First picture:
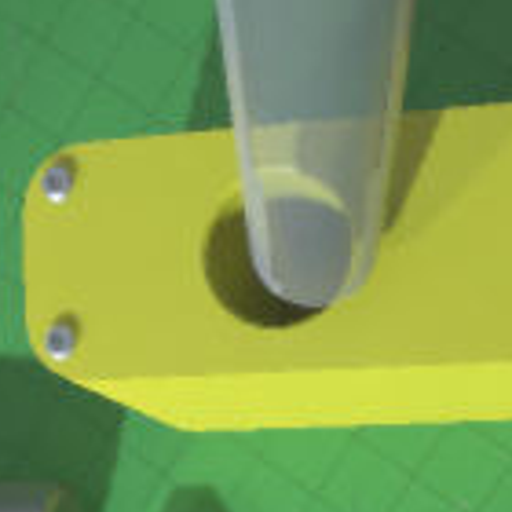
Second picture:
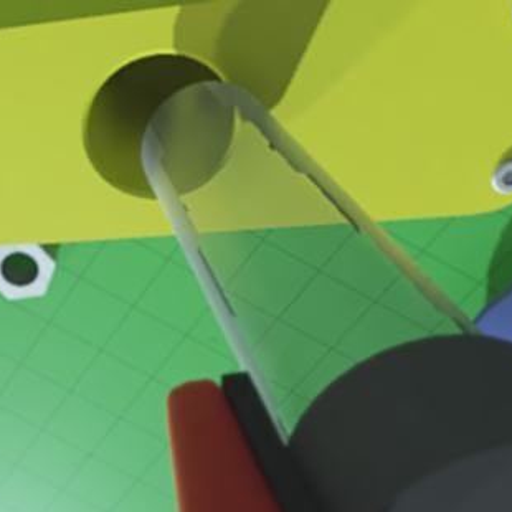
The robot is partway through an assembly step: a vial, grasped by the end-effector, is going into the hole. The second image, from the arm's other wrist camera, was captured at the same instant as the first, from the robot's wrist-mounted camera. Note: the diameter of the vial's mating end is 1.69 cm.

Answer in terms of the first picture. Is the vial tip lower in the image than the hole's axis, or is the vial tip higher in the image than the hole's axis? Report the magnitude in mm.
Lower, 1.1 mm

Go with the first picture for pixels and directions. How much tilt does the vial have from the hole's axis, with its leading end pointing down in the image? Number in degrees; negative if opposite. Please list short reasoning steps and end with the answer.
Leading end at (315, 244)
50 mm back along its center line: (316, 34)
If it were straight, that would be at (205, 85)
The difference has a component of 45.7 px up in the image
At about 11.55 px/mm, that's 45.7 / 11.55 = 4.0 mm
Its back end leans asin(4.0 / 50) = 5° that way, so its leading end points down in the image
Answer: 5
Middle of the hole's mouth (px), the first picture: (278, 248)
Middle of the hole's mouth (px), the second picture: (159, 127)
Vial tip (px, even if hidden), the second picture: (203, 143)
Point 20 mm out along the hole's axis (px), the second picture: (152, 186)
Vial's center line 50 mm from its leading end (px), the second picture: (303, 286)
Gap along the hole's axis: 4.3 mm
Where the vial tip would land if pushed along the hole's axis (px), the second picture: (204, 131)
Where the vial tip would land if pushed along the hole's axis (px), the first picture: (321, 253)

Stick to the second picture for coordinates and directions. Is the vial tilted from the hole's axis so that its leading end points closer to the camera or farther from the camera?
Farther
